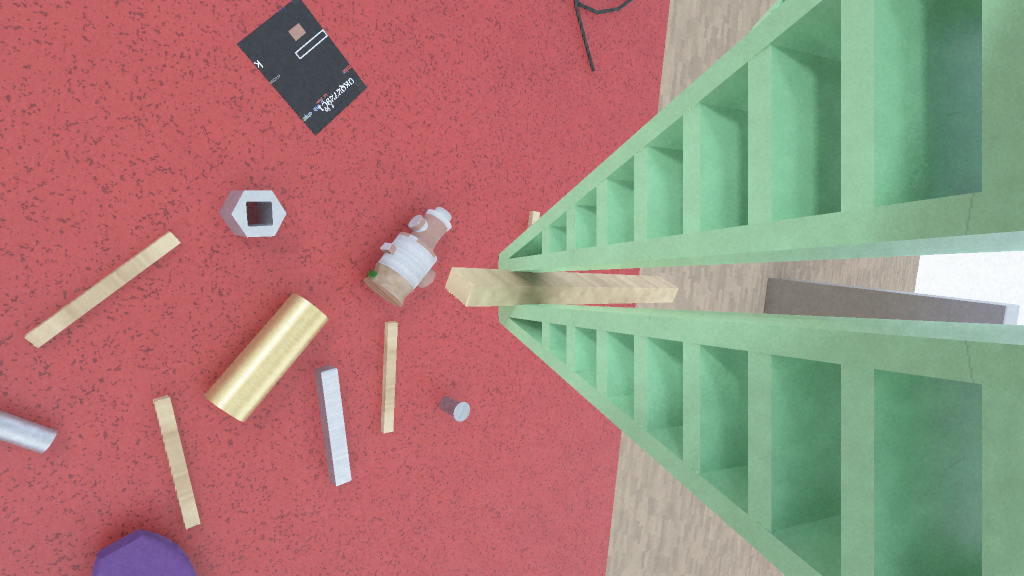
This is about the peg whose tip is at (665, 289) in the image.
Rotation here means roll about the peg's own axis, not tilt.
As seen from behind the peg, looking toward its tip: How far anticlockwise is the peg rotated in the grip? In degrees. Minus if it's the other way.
-29
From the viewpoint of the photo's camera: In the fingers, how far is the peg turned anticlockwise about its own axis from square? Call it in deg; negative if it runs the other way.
-29
